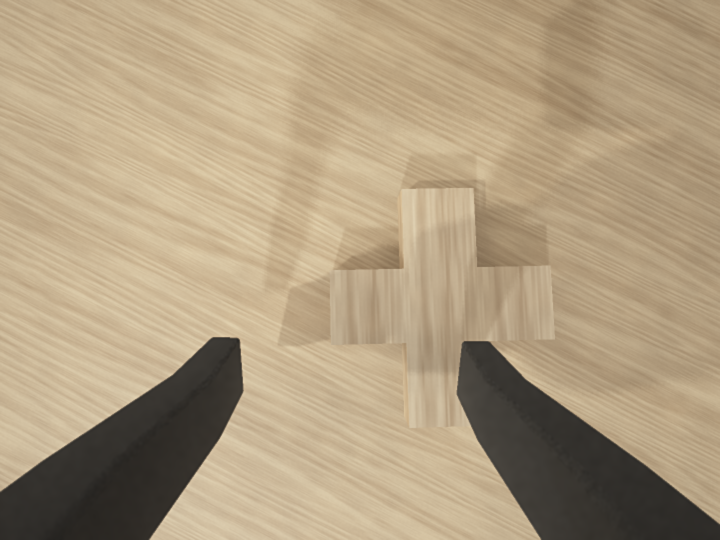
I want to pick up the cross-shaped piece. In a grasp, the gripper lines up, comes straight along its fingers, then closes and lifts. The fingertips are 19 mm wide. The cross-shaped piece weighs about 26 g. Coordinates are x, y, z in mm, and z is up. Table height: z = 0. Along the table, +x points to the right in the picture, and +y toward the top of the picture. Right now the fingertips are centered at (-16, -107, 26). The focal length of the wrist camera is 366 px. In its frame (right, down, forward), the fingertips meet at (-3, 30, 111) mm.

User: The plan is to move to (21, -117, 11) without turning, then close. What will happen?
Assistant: It's held firmly, and lifts cleanly.
